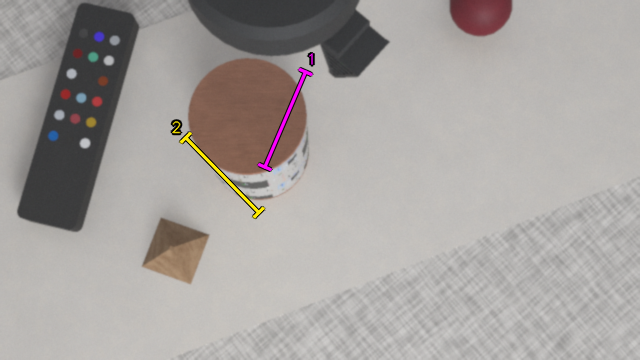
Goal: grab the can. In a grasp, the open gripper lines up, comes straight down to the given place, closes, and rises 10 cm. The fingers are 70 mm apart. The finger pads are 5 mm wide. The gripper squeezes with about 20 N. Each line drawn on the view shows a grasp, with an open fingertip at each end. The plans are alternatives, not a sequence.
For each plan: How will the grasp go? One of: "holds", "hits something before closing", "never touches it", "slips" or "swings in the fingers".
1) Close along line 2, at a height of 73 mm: slips
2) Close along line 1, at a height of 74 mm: hits something before closing
